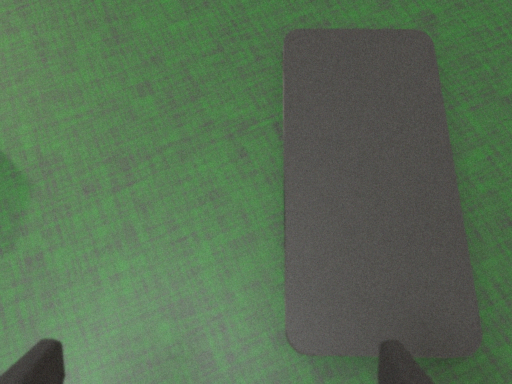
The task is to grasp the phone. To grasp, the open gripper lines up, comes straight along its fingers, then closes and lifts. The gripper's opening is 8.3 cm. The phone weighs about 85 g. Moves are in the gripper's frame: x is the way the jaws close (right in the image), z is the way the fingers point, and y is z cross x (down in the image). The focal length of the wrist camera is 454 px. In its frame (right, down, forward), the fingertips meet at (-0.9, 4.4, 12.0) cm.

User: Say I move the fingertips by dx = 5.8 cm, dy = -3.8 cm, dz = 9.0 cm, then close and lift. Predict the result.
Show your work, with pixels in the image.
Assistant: Open fingertips: (274, 164) and (463, 164)
Their height above the table: 1.0 cm
Way in: clear.
The fingers overlap it by 0.5 cm from their tips.
Width at the pads: 7.4 cm
Once gripped, the pads press on it head-on.
Weight: about 85 g
Center of mass: (367, 172)
The pads can hold that.
Answer: It's held firmly, and lifts cleanly.

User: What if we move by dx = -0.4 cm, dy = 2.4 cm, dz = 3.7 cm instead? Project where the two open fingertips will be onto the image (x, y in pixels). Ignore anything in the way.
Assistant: (104, 360) and (337, 361)

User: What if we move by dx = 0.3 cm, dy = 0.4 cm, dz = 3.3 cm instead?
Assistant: (115, 313) and (362, 314)

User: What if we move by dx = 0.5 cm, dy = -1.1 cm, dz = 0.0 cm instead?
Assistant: (80, 323) and (401, 324)

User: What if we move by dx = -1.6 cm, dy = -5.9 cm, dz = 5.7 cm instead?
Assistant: (71, 121) and (302, 121)

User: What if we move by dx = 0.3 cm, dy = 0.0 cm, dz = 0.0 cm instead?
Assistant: (74, 360) and (388, 361)

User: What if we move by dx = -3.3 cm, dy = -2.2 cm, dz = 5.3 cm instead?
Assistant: (28, 223) and (254, 223)

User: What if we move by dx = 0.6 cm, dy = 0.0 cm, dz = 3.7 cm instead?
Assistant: (125, 298) and (367, 298)
